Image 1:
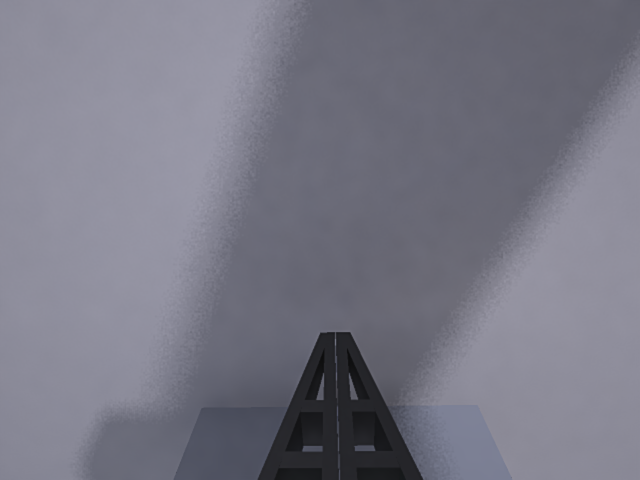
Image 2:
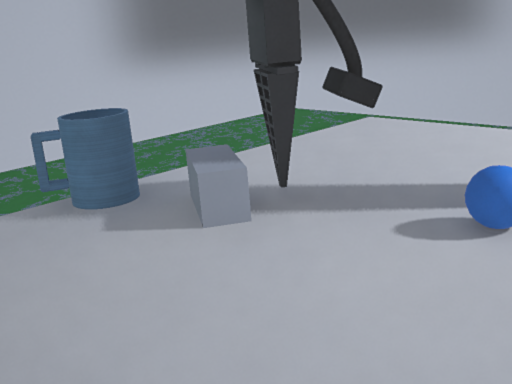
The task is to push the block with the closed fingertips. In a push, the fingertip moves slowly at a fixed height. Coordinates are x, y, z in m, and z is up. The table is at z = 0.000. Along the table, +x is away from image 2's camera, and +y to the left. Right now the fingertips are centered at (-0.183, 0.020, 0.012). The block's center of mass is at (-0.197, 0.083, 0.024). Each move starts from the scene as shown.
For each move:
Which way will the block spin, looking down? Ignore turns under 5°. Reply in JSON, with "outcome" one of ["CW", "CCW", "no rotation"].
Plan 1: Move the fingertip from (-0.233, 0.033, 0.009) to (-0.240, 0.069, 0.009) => {"outcome": "CW"}
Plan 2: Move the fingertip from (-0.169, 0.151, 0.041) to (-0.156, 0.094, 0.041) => {"outcome": "CW"}
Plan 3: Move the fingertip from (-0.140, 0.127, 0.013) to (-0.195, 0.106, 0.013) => {"outcome": "no rotation"}
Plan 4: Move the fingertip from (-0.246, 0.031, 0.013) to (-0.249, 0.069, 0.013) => {"outcome": "CW"}
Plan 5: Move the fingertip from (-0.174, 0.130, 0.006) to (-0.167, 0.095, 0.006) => {"outcome": "CW"}
